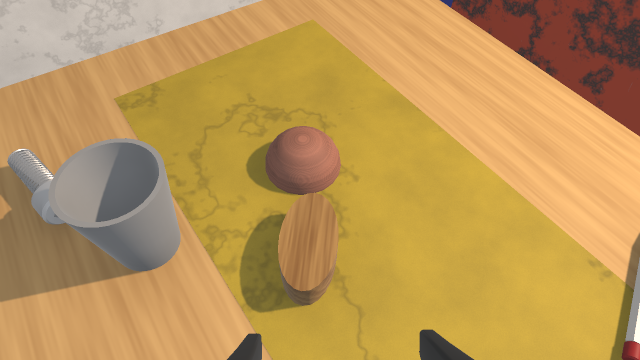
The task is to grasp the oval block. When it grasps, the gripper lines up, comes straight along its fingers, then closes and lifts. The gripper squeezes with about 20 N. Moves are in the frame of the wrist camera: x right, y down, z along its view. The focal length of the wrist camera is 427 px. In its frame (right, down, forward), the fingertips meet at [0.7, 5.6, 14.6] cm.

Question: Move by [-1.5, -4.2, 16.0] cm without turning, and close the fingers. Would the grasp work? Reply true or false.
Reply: false

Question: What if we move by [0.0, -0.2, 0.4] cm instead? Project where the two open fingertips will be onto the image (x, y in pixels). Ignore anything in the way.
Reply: [263, 335] and [416, 332]

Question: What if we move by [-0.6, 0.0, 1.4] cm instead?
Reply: [250, 332] and [394, 328]
